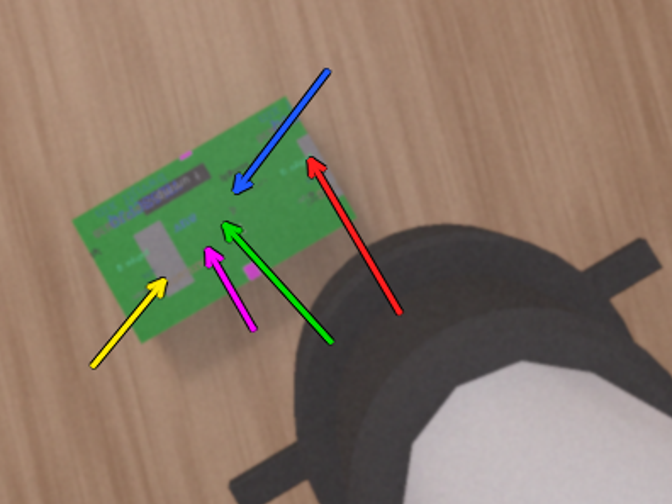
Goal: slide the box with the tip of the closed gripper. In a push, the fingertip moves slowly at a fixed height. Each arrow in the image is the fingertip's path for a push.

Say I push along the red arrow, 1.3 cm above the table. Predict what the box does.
It slides, and turns counterclockwise by about 30° (seen from above).
